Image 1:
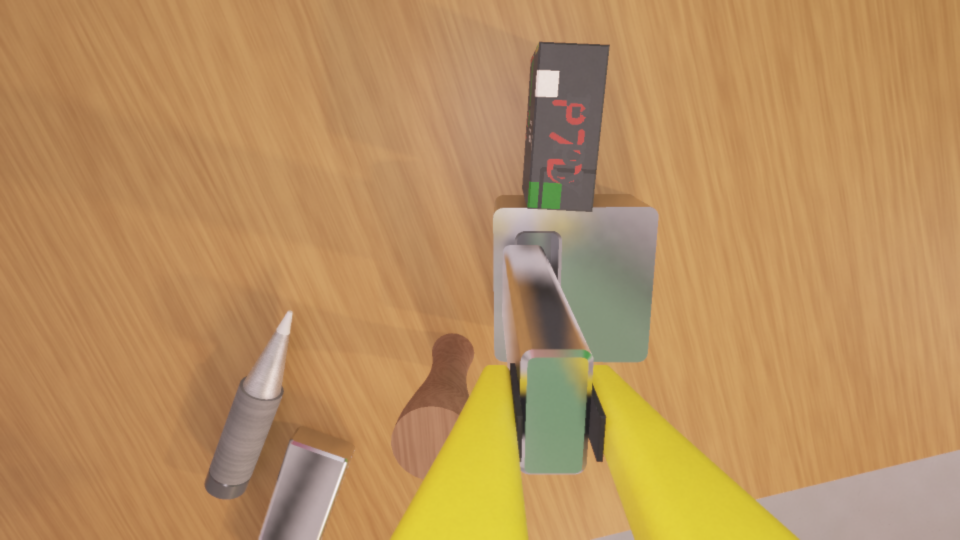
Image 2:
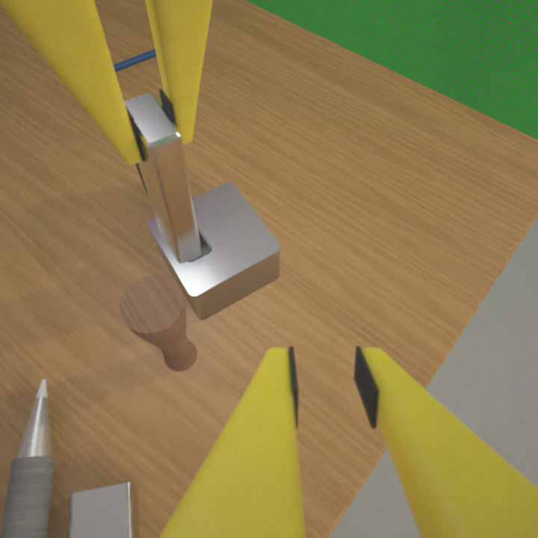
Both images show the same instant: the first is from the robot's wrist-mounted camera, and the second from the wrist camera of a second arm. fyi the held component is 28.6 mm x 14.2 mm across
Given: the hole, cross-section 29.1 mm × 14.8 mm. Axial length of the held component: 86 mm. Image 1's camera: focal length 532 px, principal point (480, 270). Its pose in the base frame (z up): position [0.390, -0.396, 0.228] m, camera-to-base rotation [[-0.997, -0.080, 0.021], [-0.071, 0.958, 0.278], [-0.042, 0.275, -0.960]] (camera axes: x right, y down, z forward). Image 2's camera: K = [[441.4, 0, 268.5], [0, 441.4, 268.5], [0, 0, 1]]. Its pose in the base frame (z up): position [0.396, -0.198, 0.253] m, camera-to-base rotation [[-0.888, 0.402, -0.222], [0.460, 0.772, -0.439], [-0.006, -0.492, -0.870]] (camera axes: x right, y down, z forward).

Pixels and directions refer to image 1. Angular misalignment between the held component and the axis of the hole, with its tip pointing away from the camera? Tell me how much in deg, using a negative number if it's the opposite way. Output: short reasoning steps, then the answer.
Tip at (522, 283)
50 mm back along its center line: (536, 341)
If it were straight, that would be at (528, 340)
The difference has a component of 3.0 px further from the camera
At about 3.5 px/mm, that's 3.0 / 3.5 = 0.9 mm
Its tail end leans asin(0.9 / 50) = 1° that way, so its tip points nearer to the camera
=> -1

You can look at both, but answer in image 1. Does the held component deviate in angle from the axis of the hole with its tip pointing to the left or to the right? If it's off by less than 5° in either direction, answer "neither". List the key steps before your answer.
Tip at (522, 283)
50 mm back along its center line: (536, 341)
If it were straight, that would be at (528, 340)
The difference has a component of 7.5 px to the right
At about 3.79 px/mm, that's 7.5 / 3.79 = 2.0 mm
Its tail end leans asin(2.0 / 50) = 2° that way, so its tip points to the left
=> neither

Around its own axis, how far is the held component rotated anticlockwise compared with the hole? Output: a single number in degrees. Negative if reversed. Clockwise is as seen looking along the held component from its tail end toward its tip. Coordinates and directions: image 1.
-1

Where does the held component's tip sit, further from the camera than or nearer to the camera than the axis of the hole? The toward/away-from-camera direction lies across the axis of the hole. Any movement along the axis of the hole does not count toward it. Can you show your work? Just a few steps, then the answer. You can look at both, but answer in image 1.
Image 1: tip at (522, 283), hole at (537, 273)
Image 2: tip at (180, 241), hole at (188, 237)
Let g be the gap along the axis, d the offset away from image 1's camera, and s the offset to the right in image 1
s ≈ -6.0 mm
In image 1 it looks 2.4 mm out along the axis: 0.29 g + 0.96 d + 0.05 s = 2.4
In image 2 it looks -0.9 mm out along the axis: 0.57 g - 0.75 d + 0.32 s = -0.9
Solving: g = 3.9 mm, d = 1.6 mm
=> further

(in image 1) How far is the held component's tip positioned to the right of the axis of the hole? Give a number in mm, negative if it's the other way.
-6.0

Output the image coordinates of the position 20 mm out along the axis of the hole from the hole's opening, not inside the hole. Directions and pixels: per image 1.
(541, 290)

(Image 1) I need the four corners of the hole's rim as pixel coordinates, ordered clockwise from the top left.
(517, 233), (559, 233), (557, 311), (516, 311)

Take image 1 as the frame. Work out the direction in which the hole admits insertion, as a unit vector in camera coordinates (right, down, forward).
[0.04, -0.28, 0.96]

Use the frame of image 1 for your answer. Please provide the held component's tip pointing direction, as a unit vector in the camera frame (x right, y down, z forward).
[0.00, -0.28, 0.96]

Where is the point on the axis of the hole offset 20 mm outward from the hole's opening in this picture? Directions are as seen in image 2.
(182, 216)

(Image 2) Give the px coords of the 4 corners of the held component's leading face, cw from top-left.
(160, 229), (179, 220), (200, 254), (180, 263)

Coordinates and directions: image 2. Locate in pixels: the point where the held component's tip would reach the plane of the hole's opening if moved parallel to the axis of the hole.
(181, 245)

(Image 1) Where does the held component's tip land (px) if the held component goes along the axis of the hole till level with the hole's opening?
(522, 280)

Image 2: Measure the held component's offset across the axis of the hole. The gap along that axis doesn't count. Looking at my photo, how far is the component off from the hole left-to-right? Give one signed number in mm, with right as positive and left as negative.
-4.9 mm

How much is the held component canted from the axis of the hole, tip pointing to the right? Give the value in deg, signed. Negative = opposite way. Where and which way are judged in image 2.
-2
